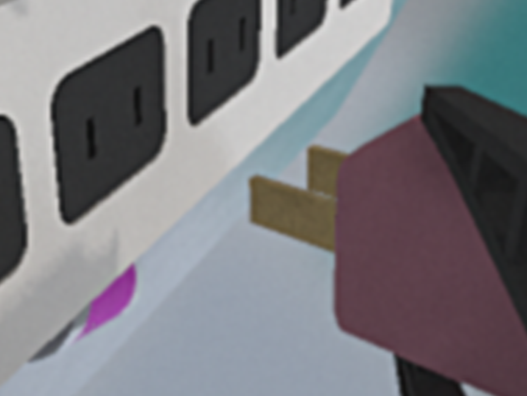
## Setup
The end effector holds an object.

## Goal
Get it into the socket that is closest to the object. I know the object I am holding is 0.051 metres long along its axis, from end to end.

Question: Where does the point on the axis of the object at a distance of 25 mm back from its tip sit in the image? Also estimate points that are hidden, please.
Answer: (456, 236)

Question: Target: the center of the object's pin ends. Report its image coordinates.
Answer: (280, 181)

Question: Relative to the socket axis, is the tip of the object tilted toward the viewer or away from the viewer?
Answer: away

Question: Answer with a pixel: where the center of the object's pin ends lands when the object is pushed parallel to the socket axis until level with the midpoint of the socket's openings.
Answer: (96, 132)

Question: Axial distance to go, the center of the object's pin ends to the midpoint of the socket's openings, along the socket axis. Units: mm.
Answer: 29.9 mm

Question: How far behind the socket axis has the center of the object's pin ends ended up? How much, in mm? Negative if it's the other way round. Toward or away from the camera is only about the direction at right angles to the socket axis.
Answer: -4.5

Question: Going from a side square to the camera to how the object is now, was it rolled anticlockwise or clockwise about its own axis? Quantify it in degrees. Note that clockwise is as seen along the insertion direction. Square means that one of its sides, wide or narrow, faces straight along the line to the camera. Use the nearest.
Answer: anticlockwise, 30°

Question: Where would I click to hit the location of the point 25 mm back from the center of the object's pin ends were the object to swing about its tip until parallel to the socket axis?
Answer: (470, 232)
